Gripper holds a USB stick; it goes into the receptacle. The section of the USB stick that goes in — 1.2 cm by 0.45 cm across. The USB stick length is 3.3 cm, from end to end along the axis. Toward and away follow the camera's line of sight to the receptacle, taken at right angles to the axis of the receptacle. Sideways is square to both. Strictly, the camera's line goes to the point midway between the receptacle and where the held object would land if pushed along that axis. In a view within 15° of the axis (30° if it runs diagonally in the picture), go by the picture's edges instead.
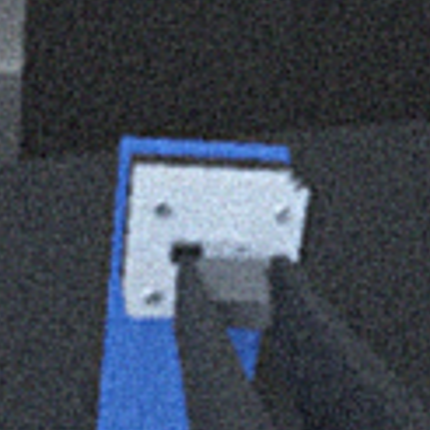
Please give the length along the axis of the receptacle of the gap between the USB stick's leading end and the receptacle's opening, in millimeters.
1
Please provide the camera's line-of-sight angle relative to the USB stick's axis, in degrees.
23.3
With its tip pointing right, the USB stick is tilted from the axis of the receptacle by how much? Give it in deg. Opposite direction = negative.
6.9
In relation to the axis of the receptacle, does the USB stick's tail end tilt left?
yes
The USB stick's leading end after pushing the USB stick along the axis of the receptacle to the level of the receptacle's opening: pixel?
[226, 247]
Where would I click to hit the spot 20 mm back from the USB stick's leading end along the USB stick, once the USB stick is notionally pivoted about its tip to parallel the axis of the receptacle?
[245, 287]
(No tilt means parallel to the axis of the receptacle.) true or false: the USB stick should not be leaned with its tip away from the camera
true
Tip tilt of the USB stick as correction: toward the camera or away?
As correction, the tip should be tilted 4.5° toward the camera.
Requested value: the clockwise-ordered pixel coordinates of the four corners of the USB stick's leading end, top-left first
[202, 238], [253, 241], [251, 258], [201, 256]
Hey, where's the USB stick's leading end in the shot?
[227, 248]
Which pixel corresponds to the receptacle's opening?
[199, 253]
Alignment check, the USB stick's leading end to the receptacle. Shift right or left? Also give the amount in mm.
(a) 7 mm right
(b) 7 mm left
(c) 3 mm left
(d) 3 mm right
b
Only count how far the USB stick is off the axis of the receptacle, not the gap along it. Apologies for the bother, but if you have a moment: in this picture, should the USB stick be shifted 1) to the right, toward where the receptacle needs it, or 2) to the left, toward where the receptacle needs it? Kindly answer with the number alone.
2
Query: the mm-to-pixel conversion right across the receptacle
4.2
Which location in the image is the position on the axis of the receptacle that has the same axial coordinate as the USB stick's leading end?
[199, 254]
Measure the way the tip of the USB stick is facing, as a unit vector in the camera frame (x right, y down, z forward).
[0.14, -0.33, 0.93]
